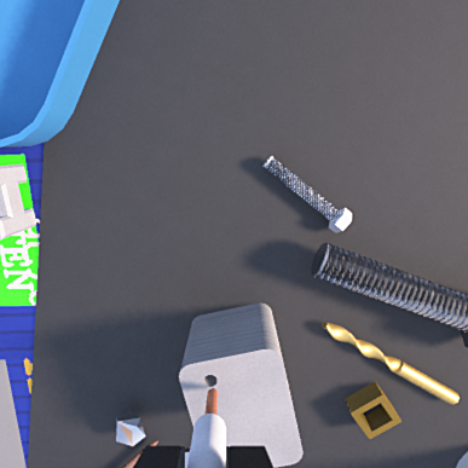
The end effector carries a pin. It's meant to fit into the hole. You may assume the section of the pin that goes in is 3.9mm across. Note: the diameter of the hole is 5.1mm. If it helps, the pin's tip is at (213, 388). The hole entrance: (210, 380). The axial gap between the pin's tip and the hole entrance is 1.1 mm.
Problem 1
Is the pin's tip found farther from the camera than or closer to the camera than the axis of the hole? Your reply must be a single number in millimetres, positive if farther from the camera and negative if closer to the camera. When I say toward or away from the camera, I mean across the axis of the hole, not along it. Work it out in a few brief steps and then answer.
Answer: Tip at (213, 388), hole at (210, 380)
Gap along the axis ≈ 1.1 mm
Pushed straight in, it lands at (213, 386)
Its miss has a component of 5.5 px farther from the camera
Scale that way ≈ 2.35 px/mm
Offset = 5.5 / 2.35 = 2.3 mm
Answer: 2.3

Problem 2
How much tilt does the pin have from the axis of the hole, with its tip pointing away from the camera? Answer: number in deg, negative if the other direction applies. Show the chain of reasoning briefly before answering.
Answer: If it were straight, the pin would be seen about 34° from end-on
It's seen about 19° from end-on
Its back end leans 34 - 19 = 15° closer to the camera, so its tip points farther from the camera
Answer: 15
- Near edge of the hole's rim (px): (211, 374)
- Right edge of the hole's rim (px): (217, 381)
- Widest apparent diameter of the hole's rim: 13 px
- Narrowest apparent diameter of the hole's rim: 12 px
